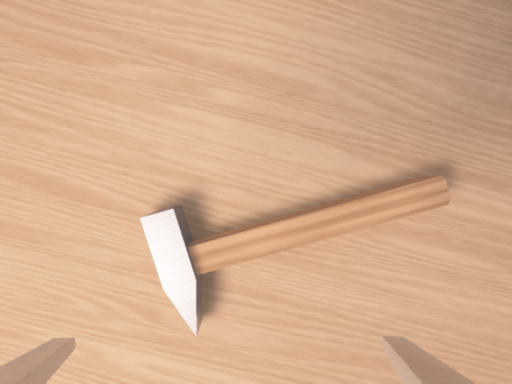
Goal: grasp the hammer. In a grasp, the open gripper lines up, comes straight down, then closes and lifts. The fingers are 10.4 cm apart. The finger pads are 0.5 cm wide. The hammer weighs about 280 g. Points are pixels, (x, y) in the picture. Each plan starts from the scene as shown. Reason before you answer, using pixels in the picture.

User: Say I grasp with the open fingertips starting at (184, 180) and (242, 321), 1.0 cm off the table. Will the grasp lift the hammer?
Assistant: Way in: clear.
The fingers overlap it by 0.7 cm from their tips.
Width at the pads: 1.9 cm
Once gripped, the pads press on it about 5° from head-on.
Weight: about 280 g
Center of mass: (193, 254), 1.4 cm horizontally from the middle of where it's gripped
The pads can hold that.
Answer: Yes.

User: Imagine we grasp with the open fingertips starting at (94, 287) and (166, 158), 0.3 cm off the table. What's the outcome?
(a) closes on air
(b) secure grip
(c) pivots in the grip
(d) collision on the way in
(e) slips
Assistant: Way in: clear.
Between the pads: nothing. They close 0.6 cm to the side of it.
Answer: a

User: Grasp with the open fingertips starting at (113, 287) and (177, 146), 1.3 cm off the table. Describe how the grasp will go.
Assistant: Way in: clear.
The fingers overlap it by 0.9 cm from their tips.
They only catch its edge, so the first finger pushes it aside.
Answer: A finger catches its edge, and pushes it aside.

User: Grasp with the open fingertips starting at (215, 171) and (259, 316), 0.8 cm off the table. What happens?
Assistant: Way in: clear.
The fingers overlap it by 0.9 cm from their tips.
Width at the pads: 1.8 cm
Once gripped, the pads press on it head-on.
Weight: about 280 g
Center of mass: (193, 254), 3.0 cm horizontally from the middle of where it's gripped
The pads can hold that.
Answer: It's held firmly, and lifts cleanly.

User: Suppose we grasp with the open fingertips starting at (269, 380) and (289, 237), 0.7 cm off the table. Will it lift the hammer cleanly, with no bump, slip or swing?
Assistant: Way in: a finger hits the hammer at (294, 241).
Answer: No.

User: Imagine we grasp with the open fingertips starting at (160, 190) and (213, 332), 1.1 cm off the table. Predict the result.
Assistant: Way in: clear.
The fingers overlap it by 1.1 cm from their tips.
Width at the pads: 4.8 cm
Once gripped, the pads press on it about 10° from head-on.
Weight: about 280 g
Center of mass: (193, 254), 0.6 cm horizontally from the middle of where it's gripped
The pads can hold that.
Answer: It's held firmly, and lifts cleanly.
